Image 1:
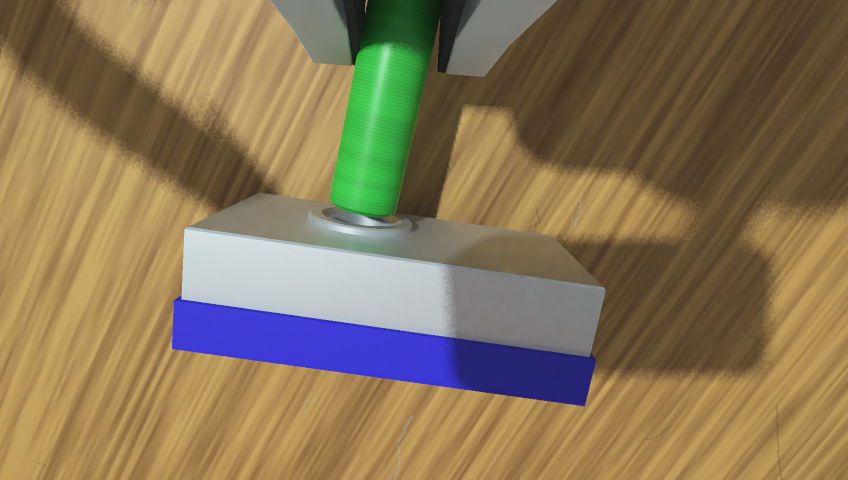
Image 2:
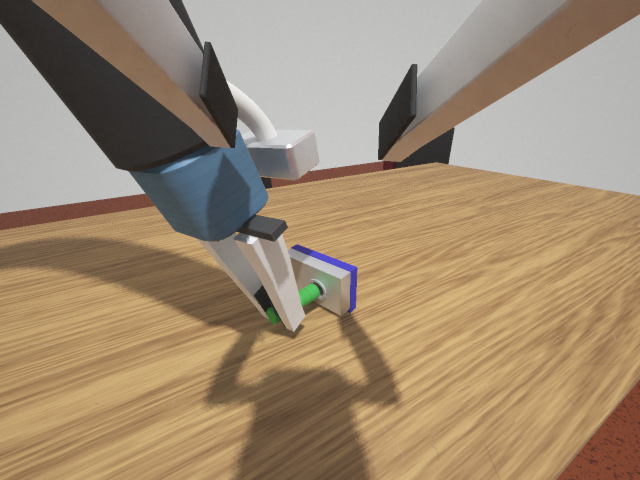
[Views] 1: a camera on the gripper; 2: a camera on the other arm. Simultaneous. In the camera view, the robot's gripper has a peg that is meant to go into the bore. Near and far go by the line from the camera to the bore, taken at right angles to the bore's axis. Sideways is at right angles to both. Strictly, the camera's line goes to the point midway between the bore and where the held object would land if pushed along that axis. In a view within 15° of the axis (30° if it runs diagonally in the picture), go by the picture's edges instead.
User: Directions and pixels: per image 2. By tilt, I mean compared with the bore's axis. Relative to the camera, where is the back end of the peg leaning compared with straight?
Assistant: Away from the camera
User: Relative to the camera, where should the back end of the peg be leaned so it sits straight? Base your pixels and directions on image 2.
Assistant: Toward the camera
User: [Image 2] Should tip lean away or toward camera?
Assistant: away
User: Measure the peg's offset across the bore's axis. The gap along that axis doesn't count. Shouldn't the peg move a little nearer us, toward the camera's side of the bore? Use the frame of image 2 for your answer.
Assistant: No
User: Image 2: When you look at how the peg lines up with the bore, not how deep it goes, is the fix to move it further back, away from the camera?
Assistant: Yes
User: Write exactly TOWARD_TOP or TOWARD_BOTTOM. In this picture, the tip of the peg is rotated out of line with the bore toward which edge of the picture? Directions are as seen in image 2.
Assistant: TOWARD_BOTTOM
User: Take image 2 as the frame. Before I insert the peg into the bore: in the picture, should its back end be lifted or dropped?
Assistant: Dropped
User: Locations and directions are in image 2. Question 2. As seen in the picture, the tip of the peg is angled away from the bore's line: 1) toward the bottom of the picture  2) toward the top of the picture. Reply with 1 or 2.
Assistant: 1
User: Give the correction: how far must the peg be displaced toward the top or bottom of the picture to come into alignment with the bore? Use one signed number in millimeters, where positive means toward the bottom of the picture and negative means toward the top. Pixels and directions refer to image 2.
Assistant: +0.7 mm
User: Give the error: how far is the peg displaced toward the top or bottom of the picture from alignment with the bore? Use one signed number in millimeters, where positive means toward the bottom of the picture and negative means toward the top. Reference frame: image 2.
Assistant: -0.7 mm
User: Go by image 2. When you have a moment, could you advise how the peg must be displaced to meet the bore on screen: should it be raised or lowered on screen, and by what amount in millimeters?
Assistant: Lowered, 0.7 mm
